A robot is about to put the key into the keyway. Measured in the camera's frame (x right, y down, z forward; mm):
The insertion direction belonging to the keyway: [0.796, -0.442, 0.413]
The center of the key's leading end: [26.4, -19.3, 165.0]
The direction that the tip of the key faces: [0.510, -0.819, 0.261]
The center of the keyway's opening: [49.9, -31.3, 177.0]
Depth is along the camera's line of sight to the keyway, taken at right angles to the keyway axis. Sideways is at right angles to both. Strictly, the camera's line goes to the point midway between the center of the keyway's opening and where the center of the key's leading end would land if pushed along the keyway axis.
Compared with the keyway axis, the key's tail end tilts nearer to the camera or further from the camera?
further
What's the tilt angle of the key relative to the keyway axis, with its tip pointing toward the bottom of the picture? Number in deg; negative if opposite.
-28
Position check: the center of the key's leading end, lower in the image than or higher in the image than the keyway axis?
higher
